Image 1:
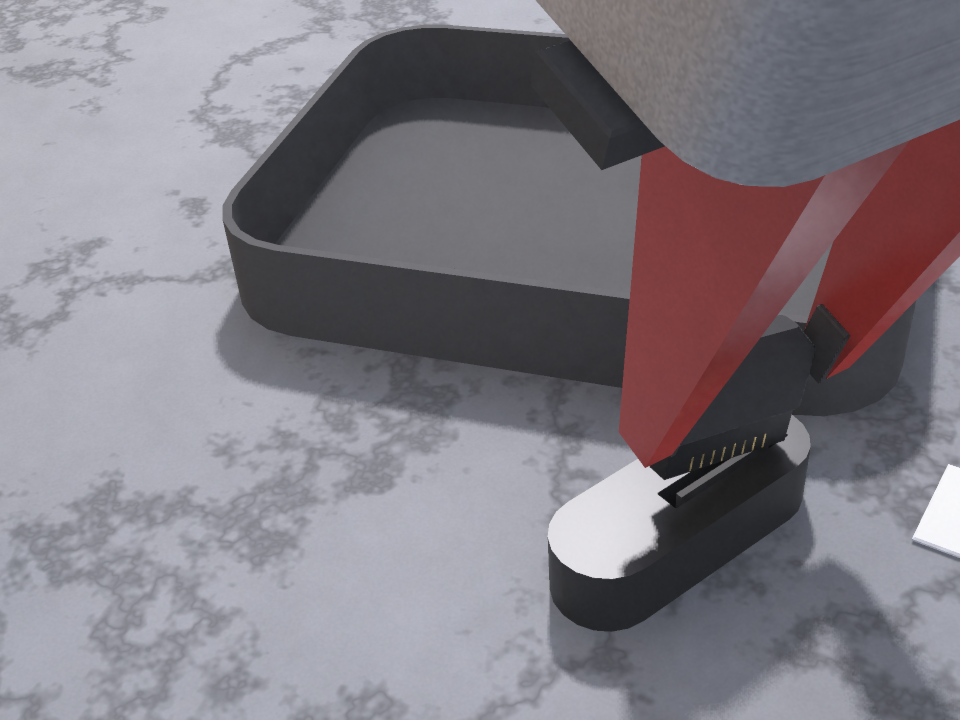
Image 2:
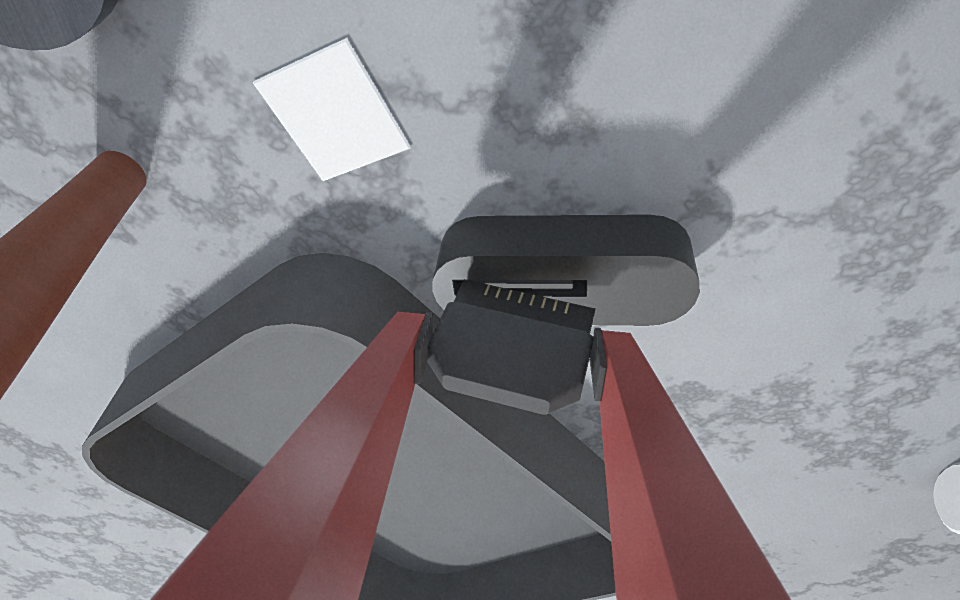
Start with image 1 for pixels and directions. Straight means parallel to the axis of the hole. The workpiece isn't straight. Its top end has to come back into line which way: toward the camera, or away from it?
toward

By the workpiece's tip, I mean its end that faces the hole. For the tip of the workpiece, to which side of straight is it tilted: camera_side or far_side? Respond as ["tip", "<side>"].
["tip", "camera_side"]

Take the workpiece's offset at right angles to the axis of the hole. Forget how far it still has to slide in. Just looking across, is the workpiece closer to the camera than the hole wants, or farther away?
closer

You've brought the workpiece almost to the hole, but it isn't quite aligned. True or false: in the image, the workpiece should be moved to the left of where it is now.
False

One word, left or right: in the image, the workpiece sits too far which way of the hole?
left

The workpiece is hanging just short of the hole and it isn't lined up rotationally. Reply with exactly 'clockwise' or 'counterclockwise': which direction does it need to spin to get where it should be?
counterclockwise

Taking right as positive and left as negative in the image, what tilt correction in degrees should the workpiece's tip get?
6.9°
